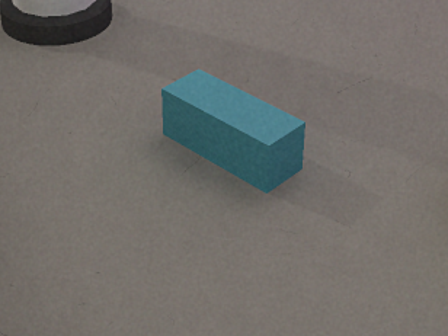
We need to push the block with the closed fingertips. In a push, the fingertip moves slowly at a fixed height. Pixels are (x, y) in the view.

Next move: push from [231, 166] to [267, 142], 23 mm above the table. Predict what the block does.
It slides, and turns counterclockwise by about 30° (seen from above).
